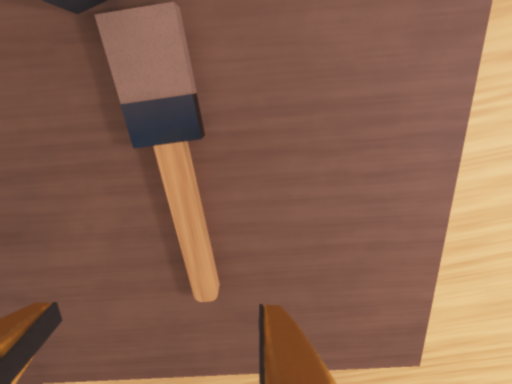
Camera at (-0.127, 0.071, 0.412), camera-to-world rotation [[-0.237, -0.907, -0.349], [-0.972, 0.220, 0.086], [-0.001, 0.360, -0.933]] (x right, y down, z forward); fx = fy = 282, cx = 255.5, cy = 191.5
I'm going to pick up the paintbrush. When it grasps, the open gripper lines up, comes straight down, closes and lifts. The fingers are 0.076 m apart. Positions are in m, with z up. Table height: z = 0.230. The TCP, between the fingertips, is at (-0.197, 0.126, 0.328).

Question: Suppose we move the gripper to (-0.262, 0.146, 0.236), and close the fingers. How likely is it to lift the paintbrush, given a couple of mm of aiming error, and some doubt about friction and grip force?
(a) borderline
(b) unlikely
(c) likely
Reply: c

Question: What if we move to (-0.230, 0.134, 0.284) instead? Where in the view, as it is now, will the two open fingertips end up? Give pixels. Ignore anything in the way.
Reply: (124, 298) and (257, 300)

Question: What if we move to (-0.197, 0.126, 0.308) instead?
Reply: (88, 278) and (258, 279)

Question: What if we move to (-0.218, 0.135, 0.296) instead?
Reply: (103, 298) and (251, 299)

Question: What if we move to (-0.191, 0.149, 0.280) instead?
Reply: (73, 243) and (214, 244)

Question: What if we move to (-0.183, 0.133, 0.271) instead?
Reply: (102, 215) and (239, 217)

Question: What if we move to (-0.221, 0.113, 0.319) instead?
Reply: (125, 331) and (300, 333)

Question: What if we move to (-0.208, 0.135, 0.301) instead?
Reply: (89, 289) and (246, 291)

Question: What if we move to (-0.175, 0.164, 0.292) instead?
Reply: (14, 235) and (171, 237)
